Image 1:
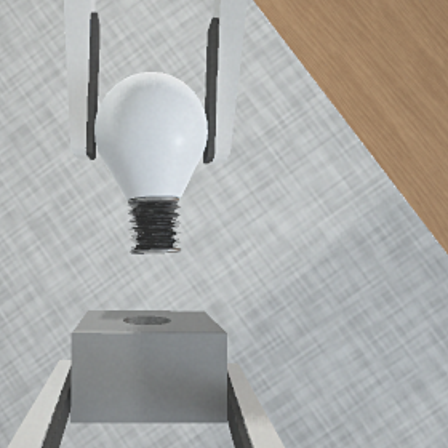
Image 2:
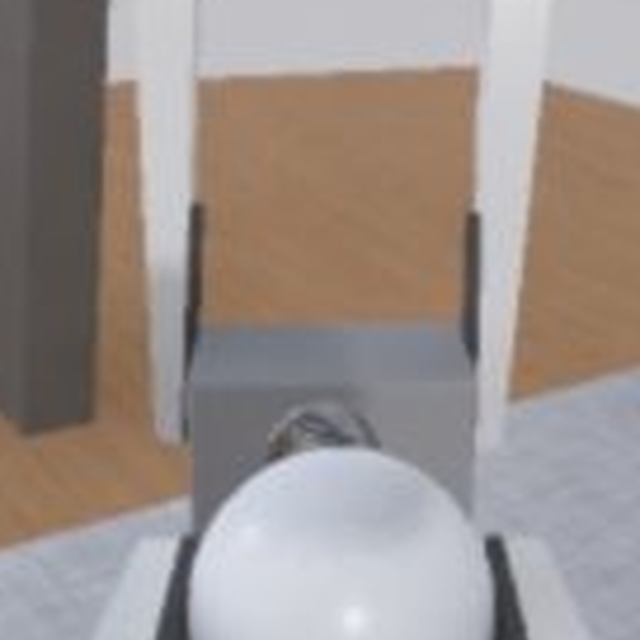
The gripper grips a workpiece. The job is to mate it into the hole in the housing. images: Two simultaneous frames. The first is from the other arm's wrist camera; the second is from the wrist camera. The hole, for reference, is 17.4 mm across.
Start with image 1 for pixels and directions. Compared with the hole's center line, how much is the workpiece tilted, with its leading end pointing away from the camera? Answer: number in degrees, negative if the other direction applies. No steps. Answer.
0
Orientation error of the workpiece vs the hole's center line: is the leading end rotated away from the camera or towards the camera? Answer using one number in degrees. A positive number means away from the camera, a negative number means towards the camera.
0
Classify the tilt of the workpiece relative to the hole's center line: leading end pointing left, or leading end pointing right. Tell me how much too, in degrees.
3 degrees right
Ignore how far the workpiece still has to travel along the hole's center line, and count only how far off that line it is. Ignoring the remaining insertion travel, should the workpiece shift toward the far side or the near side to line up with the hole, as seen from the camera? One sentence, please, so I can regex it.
It should shift toward the far side.
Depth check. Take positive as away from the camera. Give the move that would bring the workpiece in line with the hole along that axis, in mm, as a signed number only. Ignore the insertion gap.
+18.4
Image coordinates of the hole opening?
[147, 320]
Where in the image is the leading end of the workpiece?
[155, 253]
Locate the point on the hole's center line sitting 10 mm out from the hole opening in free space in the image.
[147, 292]
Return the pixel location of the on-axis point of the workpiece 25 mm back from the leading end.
[152, 173]
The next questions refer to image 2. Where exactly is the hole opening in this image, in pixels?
[333, 483]
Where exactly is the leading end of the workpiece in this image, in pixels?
[322, 452]
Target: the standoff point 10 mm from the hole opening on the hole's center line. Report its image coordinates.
[335, 513]
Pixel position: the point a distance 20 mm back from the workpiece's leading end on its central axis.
[331, 523]
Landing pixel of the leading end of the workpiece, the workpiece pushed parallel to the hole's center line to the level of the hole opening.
[321, 384]
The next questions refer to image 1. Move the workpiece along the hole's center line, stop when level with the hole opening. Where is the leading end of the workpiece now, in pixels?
[155, 331]
